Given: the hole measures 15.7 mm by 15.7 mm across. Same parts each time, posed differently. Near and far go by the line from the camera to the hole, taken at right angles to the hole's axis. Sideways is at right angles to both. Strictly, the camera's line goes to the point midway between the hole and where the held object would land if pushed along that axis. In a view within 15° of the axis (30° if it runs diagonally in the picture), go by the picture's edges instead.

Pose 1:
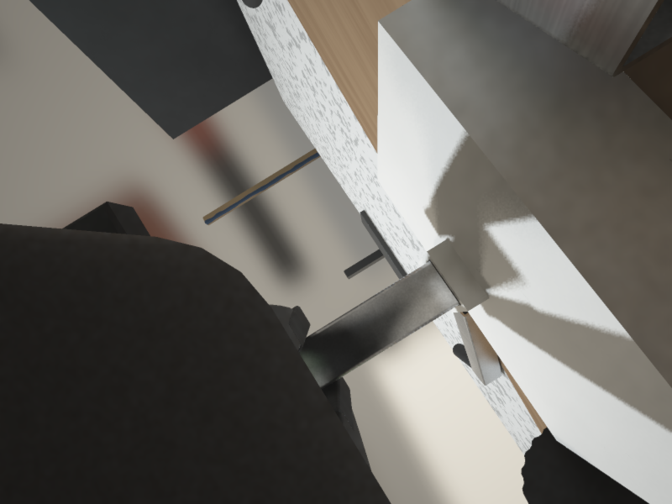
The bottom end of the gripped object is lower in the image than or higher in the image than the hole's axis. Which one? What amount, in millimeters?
lower, 0.1 mm

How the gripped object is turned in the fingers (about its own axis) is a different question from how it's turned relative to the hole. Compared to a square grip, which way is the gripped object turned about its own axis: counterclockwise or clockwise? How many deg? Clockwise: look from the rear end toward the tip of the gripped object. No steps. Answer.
counterclockwise, 13 deg

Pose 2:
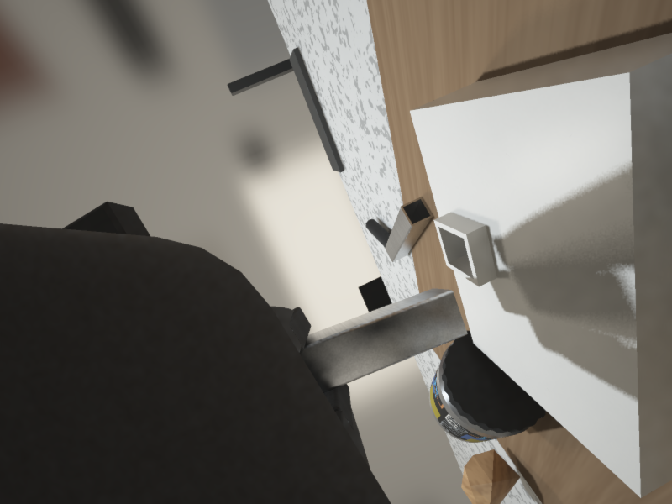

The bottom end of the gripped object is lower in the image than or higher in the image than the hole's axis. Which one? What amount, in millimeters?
lower, 16.4 mm

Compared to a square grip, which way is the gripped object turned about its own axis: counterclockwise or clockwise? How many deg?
clockwise, 1 deg

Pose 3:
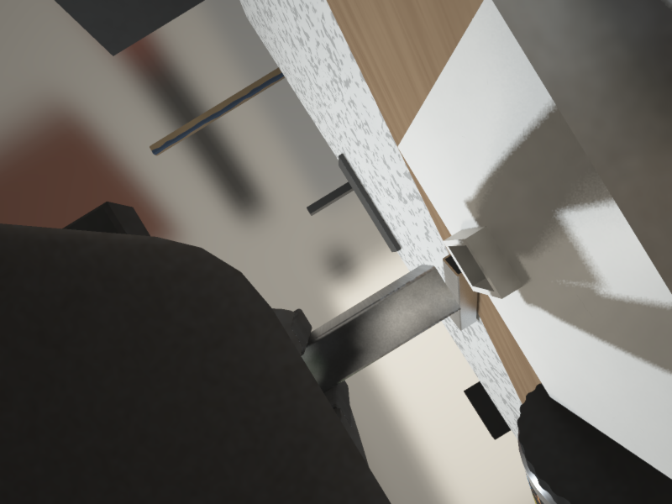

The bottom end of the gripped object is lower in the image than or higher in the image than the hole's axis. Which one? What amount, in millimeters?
0.0 mm

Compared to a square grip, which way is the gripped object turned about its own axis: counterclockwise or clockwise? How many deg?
0 deg

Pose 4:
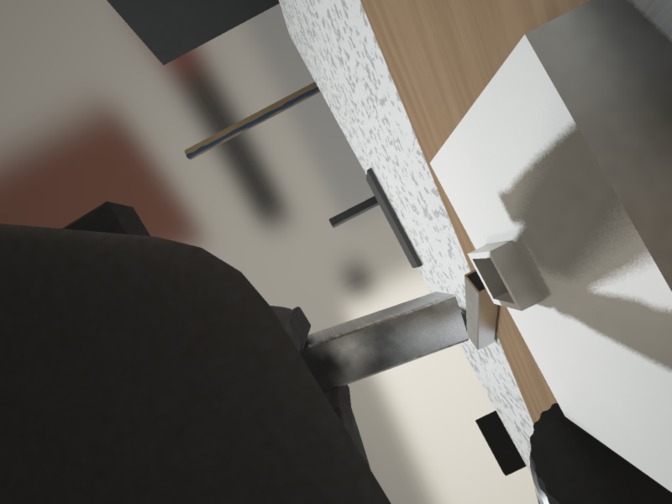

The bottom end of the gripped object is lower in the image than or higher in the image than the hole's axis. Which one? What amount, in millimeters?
lower, 4.1 mm

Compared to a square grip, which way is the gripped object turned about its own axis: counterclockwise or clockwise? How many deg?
clockwise, 2 deg

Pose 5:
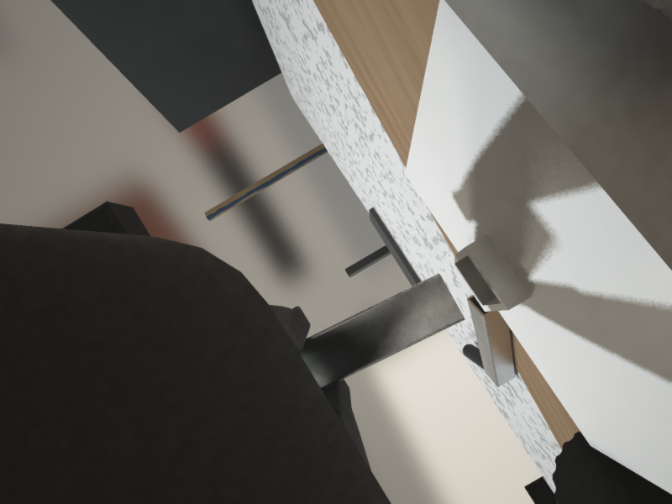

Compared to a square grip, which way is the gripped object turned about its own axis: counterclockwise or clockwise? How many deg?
counterclockwise, 12 deg

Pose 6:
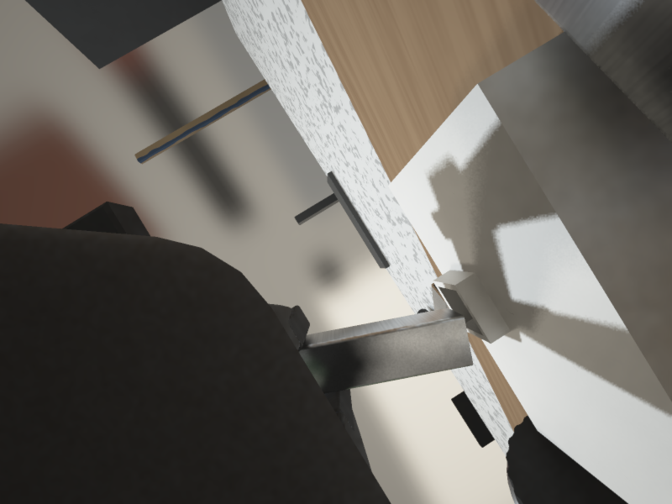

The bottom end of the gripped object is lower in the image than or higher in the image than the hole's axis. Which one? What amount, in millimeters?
lower, 6.4 mm

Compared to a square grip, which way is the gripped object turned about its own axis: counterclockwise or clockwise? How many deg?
0 deg
